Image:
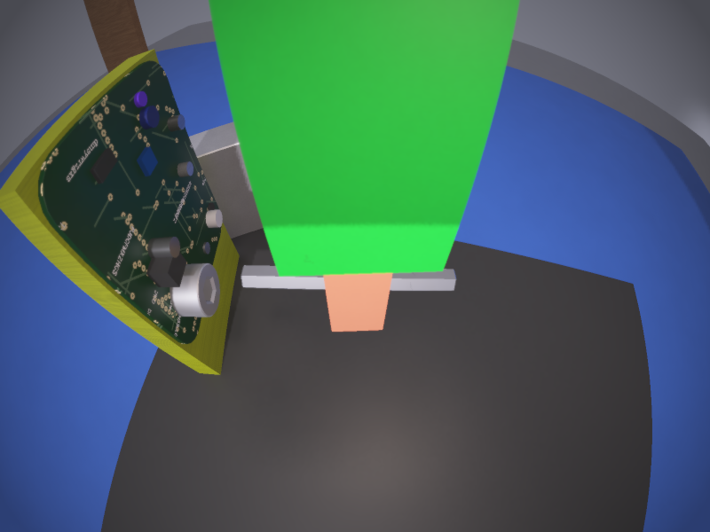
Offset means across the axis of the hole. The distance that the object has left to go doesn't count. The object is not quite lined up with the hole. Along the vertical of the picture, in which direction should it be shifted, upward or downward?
Downward
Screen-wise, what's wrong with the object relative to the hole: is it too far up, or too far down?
It's too far up on the screen.
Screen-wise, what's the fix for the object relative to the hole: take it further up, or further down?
Take it further down on the screen.
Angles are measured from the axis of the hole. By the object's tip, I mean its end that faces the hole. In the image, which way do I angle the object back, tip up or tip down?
Tip down
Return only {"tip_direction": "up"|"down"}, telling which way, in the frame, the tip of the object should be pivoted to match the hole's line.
{"tip_direction": "down"}
